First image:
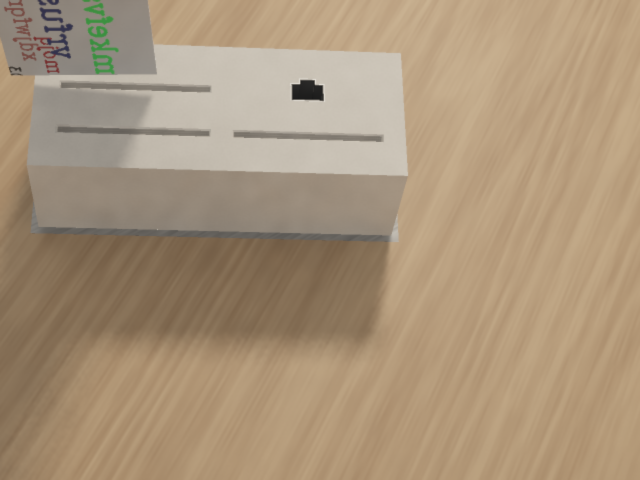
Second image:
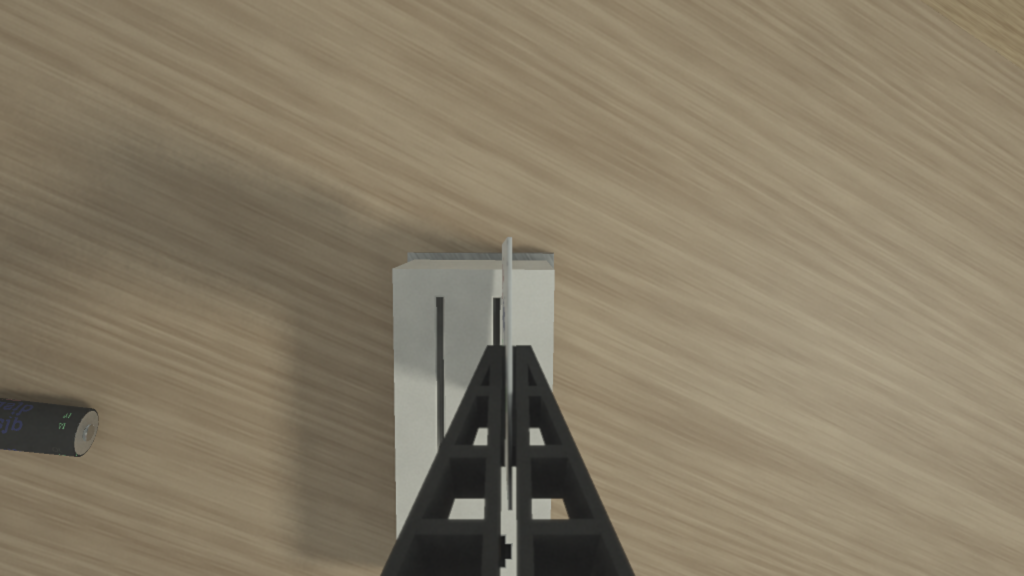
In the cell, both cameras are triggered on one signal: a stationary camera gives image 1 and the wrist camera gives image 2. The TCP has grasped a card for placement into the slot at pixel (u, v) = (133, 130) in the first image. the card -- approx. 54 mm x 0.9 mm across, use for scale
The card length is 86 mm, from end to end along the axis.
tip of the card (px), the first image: (84, 74)
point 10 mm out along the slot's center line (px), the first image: (132, 115)
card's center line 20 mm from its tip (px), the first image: (77, 40)
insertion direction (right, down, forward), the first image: [-0.09, 0.47, 0.88]
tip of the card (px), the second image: (503, 324)
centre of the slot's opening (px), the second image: (440, 376)
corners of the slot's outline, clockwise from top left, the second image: (435, 297), (443, 297), (444, 453), (437, 453)
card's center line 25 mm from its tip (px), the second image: (504, 334)
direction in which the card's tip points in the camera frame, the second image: [-0.03, -0.06, 1.00]
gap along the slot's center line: 3.4 mm
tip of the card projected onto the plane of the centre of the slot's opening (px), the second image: (503, 322)
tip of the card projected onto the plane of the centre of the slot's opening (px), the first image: (84, 79)
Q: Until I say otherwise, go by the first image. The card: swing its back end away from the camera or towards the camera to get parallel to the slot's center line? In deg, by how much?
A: 2 degrees towards
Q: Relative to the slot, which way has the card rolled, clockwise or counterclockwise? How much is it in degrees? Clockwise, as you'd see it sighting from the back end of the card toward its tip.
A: 0 degrees
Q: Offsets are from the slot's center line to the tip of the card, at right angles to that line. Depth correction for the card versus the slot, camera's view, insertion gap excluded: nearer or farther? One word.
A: nearer
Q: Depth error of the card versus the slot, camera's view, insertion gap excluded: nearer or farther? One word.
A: farther
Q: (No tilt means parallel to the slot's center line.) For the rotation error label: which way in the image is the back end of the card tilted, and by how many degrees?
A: Left, 3°
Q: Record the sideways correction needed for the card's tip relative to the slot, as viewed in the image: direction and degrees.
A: Left, 3°
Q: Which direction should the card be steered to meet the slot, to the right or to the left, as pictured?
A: It should be steered to the right.
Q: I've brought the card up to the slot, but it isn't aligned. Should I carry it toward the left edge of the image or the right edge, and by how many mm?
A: The right edge, 16.2 mm
